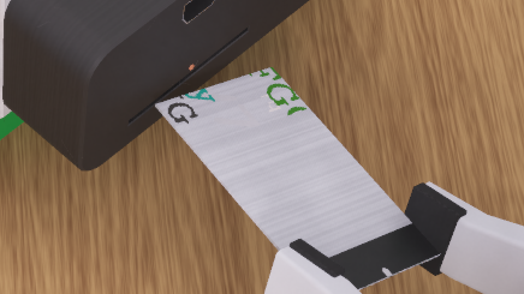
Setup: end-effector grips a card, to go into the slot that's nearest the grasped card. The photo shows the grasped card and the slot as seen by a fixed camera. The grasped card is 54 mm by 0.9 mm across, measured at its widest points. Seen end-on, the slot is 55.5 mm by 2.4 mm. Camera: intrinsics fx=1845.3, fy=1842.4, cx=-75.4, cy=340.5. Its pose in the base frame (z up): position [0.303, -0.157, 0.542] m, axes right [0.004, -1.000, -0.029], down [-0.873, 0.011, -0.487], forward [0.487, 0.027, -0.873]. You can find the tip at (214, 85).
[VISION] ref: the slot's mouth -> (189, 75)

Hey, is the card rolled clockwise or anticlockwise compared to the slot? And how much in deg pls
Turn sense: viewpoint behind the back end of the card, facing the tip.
clockwise, 20 degrees
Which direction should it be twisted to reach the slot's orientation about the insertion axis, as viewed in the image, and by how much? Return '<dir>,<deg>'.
counterclockwise,20
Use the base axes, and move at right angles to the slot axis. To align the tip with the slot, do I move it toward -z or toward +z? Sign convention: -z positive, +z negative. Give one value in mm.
-1.6
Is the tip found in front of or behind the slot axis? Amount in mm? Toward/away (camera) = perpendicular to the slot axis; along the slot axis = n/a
behind, 3.3 mm
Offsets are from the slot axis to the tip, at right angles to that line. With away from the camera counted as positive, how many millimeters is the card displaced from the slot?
3.3 mm
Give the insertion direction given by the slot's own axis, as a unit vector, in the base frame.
[0.74, 0.67, 0.00]
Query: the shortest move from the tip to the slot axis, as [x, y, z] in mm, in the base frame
[-2.5, 2.8, 1.6]
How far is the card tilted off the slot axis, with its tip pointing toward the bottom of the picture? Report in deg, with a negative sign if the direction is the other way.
-9
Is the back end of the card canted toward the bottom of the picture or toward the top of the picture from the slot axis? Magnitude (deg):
down, 9 degrees
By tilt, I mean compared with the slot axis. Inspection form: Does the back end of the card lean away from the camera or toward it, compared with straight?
The back end leans 2° toward the camera.
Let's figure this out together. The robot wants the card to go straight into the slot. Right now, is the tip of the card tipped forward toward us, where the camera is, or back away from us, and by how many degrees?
Back away from us, 2 degrees.
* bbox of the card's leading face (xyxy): [157, 67, 268, 104]
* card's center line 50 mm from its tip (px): (311, 195)
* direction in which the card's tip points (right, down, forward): [-0.55, -0.75, 0.38]
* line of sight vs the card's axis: 67 degrees
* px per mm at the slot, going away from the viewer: 1.1
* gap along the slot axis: 7.7 mm
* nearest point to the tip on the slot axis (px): (206, 89)
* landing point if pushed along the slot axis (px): (197, 71)
